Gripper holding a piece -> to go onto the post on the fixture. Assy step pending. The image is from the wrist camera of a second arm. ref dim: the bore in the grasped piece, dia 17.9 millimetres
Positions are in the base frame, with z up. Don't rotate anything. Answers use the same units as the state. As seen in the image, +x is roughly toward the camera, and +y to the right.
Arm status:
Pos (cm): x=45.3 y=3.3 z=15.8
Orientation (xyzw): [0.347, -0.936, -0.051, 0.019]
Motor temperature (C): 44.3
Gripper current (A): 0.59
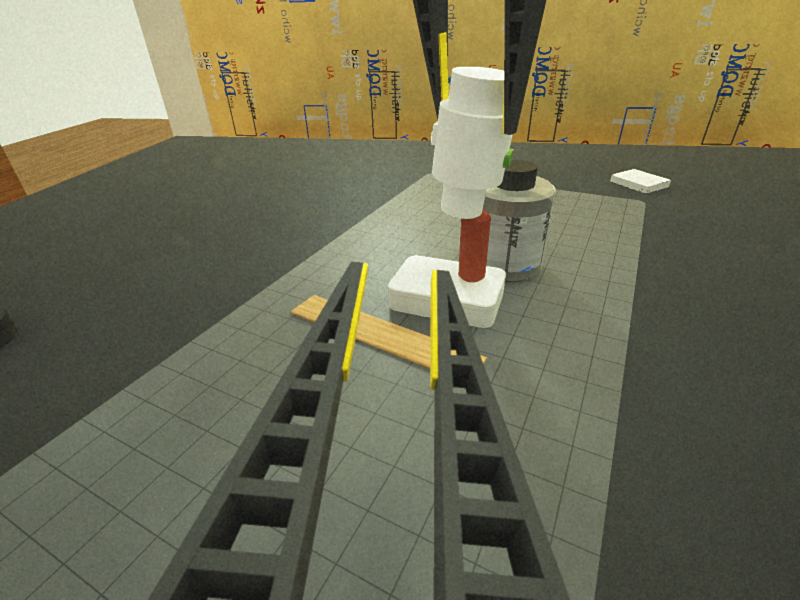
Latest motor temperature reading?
44.3 C
